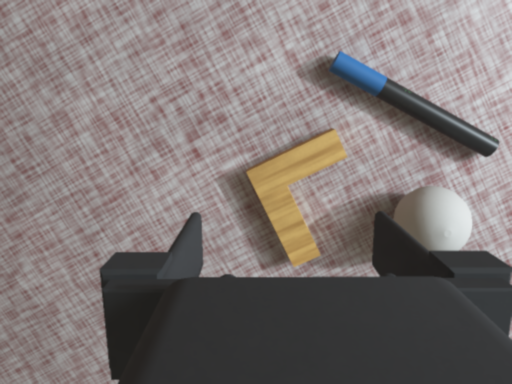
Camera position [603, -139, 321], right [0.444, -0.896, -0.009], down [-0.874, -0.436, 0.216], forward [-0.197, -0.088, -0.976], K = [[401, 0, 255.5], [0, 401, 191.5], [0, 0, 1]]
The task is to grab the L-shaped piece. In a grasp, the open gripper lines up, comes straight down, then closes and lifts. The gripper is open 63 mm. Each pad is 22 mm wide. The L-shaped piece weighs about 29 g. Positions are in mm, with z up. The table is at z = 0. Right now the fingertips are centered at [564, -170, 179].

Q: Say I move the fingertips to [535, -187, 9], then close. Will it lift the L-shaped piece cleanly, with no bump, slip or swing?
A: Yes

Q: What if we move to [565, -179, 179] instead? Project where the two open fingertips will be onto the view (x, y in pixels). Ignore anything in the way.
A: [226, 245] and [395, 244]

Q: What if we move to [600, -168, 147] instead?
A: [243, 141] and [389, 140]

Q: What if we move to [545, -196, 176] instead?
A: [243, 305] and [403, 305]

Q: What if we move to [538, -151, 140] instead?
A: [154, 242] and [287, 241]

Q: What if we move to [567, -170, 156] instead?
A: [213, 216] and [360, 215]

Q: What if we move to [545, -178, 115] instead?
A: [218, 235] and [334, 234]

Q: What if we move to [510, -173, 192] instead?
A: [144, 378] and [314, 378]

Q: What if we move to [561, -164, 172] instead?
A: [188, 233] and [350, 233]
